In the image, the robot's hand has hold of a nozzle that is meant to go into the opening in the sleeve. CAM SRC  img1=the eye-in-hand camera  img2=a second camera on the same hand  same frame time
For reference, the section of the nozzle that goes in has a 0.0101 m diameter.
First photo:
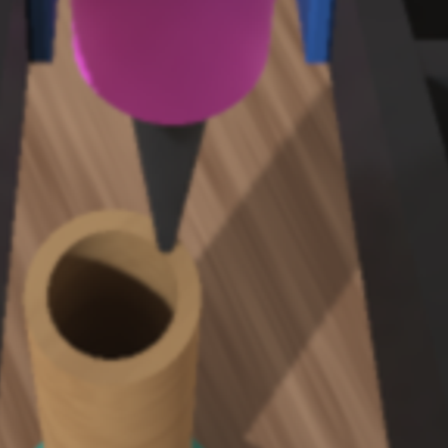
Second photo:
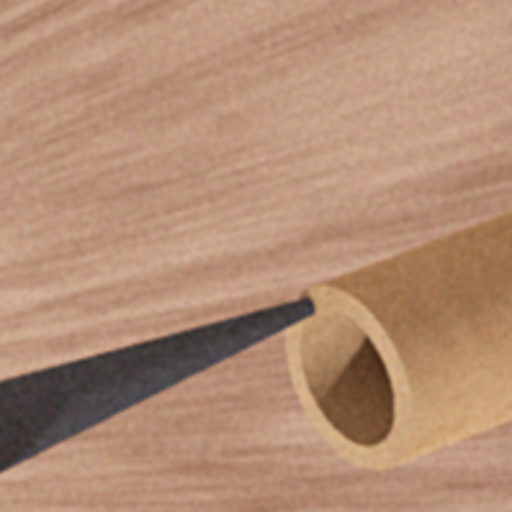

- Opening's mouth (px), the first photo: [112, 293]
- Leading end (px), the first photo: [166, 245]
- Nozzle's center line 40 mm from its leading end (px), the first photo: [170, 50]
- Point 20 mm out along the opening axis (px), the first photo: [109, 207]
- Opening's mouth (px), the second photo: [345, 378]
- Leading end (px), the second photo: [309, 306]
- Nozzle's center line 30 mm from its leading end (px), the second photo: [36, 411]
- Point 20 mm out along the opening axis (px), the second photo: [164, 449]
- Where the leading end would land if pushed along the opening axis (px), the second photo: [310, 305]
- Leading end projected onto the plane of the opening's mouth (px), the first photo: [165, 246]

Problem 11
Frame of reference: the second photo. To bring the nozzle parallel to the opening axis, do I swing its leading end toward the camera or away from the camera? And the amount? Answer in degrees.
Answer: 0°
